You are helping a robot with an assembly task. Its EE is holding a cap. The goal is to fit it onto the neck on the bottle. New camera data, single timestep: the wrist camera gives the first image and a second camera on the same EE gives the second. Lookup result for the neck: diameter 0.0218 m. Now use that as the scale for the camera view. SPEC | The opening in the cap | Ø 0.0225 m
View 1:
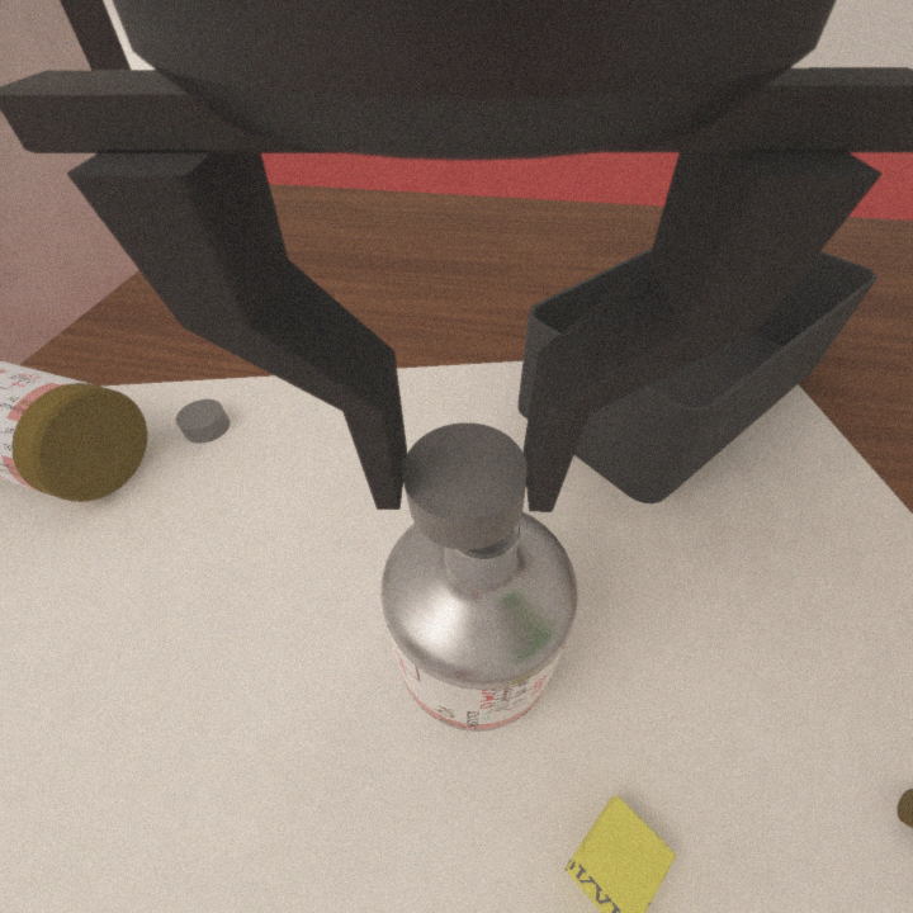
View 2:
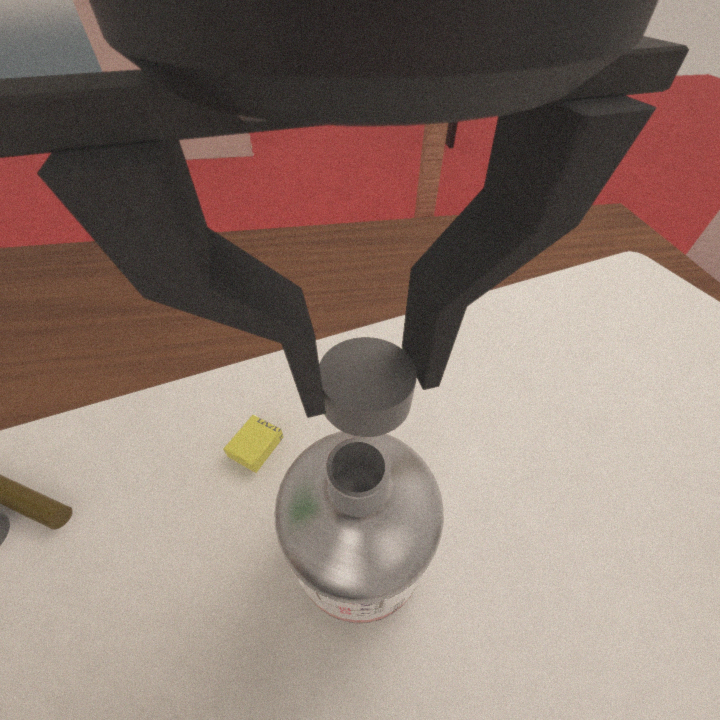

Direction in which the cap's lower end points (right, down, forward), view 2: [-0.03, 0.69, 0.73]
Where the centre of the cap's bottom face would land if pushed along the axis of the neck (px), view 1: (465, 553)
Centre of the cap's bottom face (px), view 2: (365, 398)
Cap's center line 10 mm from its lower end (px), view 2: (367, 376)
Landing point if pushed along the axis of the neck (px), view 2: (365, 439)
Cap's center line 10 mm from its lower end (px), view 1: (464, 473)
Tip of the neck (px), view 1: (482, 527)
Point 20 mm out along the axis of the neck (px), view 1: (485, 484)

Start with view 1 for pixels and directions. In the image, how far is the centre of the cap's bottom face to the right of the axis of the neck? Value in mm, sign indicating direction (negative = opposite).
-4.6
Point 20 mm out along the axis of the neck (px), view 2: (357, 435)

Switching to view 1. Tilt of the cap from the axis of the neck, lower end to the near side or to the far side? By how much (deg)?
1.8° to the far side

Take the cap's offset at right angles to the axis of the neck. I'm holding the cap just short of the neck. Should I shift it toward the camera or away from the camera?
I should shift it away from the camera.
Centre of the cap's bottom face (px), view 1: (466, 499)
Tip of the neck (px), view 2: (358, 466)

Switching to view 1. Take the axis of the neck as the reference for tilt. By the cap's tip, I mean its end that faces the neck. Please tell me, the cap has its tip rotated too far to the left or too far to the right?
Too far to the right.
